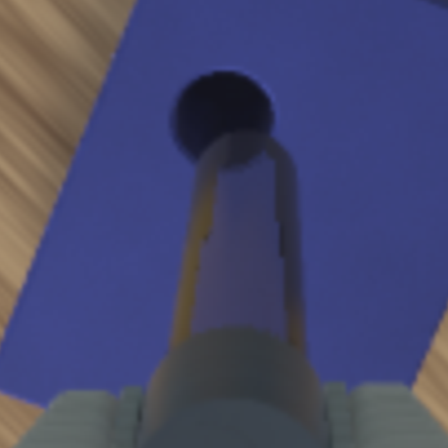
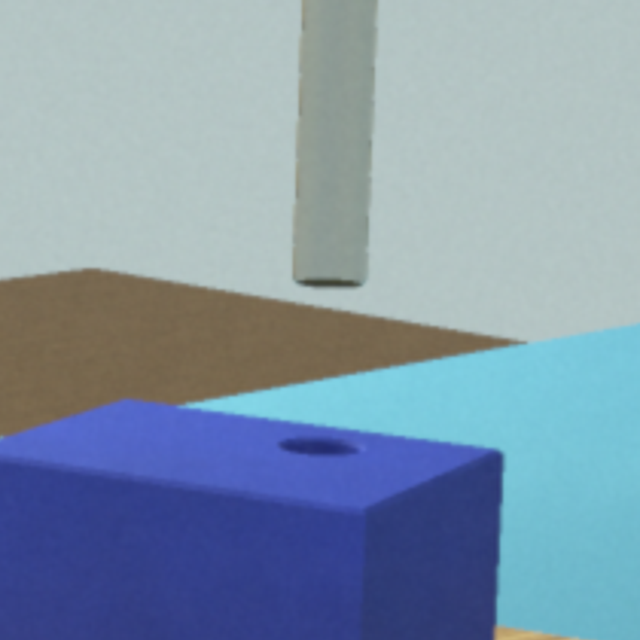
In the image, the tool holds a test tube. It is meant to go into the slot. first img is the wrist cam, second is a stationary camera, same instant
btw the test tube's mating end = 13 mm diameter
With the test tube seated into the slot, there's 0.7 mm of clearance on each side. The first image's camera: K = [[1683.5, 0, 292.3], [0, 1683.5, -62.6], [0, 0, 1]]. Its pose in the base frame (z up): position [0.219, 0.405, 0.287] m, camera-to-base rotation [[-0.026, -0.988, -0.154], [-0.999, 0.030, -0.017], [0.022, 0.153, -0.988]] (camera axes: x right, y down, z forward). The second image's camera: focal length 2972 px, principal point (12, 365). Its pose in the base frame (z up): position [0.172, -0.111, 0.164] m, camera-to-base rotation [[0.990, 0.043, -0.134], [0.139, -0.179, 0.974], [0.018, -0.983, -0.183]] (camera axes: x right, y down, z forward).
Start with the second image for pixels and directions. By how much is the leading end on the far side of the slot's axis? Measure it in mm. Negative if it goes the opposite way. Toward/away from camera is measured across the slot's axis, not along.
-3.3
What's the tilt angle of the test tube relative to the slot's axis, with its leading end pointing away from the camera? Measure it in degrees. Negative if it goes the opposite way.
-1
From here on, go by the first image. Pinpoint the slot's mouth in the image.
(224, 120)
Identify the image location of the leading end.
(246, 179)
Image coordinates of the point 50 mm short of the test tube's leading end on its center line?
(238, 333)
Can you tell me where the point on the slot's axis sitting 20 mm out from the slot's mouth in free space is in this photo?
(221, 160)
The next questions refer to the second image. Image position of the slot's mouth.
(321, 446)
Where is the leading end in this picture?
(329, 283)
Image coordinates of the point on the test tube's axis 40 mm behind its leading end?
(337, 55)
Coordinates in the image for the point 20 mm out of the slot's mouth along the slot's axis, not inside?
(325, 336)
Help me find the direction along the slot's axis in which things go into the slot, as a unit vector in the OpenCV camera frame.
[-0.02, 0.98, 0.18]
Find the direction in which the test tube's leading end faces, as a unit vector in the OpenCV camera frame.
[-0.02, 0.98, 0.17]
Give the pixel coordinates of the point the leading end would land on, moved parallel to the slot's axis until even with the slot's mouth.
(322, 450)
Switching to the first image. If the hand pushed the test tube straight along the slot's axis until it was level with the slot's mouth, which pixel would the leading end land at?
(247, 117)
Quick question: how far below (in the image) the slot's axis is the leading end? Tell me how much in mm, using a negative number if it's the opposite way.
-0.4
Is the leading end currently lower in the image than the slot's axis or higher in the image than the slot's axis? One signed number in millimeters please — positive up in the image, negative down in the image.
0.4
